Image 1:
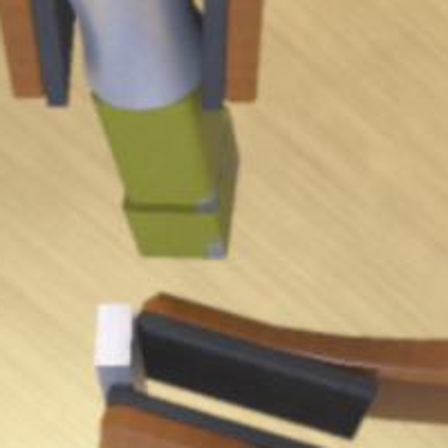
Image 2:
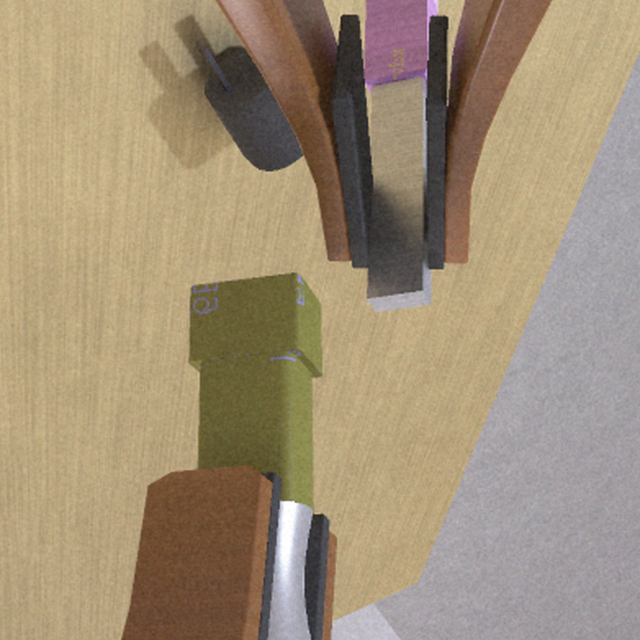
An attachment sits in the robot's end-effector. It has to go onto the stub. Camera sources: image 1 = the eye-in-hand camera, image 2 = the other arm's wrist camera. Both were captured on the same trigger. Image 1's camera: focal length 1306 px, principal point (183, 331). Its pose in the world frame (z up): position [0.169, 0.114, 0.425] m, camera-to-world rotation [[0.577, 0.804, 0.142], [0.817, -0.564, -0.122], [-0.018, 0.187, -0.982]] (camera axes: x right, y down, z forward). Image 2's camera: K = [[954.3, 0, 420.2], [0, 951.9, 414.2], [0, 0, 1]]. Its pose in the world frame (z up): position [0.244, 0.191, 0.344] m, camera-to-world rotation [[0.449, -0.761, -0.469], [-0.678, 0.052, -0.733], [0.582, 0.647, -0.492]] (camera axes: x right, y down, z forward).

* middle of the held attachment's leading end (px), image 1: (190, 206)
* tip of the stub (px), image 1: (113, 334)
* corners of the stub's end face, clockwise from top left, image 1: (99, 304), (132, 304), (129, 365), (95, 365)
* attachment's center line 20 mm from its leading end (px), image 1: (165, 118)
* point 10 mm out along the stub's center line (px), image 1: (105, 296)
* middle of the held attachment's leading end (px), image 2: (257, 294)
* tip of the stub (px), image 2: (399, 301)
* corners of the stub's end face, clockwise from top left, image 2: (366, 298), (423, 290), (431, 304), (376, 312)
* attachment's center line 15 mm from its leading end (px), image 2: (257, 391)
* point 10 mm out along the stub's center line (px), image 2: (398, 361)
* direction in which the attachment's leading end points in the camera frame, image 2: [-0.05, -0.96, 0.29]
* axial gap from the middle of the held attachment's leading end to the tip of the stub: 0.9 mm
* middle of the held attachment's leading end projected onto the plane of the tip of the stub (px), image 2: (258, 289)
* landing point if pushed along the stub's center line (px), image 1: (190, 209)
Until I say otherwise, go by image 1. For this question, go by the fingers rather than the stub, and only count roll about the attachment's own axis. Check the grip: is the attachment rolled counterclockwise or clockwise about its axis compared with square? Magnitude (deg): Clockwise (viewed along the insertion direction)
6 deg clockwise
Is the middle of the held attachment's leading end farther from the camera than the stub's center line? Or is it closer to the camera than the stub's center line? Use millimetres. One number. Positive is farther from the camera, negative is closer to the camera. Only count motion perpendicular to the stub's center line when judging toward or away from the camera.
+17.0
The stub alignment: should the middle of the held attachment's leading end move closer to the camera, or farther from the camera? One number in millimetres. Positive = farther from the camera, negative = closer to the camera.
-17.0
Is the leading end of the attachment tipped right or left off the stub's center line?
right
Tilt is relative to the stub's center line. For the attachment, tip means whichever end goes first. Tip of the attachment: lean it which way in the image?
Left
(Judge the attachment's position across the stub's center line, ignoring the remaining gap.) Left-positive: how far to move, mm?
12.3 mm
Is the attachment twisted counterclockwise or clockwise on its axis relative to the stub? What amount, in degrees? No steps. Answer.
6 deg clockwise
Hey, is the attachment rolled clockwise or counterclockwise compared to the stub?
clockwise
